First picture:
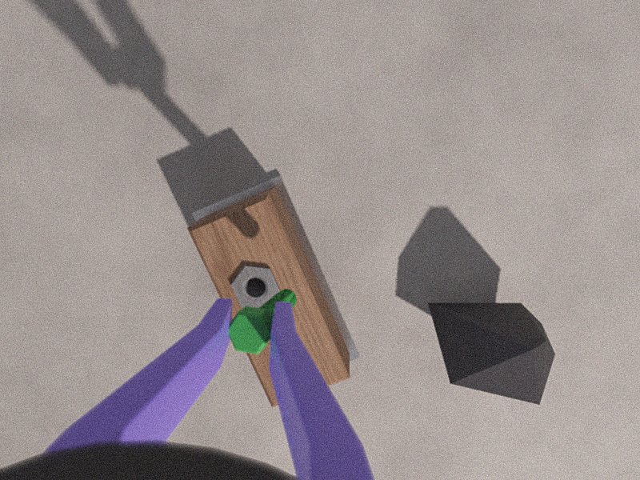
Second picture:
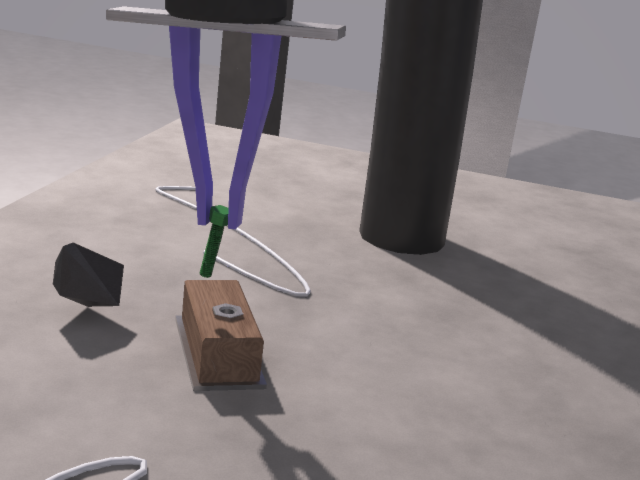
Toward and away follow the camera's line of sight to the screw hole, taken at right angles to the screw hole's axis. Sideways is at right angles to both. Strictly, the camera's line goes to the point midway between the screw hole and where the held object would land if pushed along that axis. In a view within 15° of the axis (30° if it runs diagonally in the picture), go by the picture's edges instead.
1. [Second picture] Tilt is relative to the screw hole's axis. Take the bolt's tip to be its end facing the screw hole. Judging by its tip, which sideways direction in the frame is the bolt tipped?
Left
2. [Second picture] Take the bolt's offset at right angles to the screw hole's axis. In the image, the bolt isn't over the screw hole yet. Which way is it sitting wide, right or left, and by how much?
Left, 15.8 mm
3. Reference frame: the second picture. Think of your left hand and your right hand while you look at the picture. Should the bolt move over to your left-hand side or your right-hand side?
It should move over to the right-hand side.
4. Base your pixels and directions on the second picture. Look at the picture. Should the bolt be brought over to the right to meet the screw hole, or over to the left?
right
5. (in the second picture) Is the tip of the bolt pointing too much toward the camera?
No
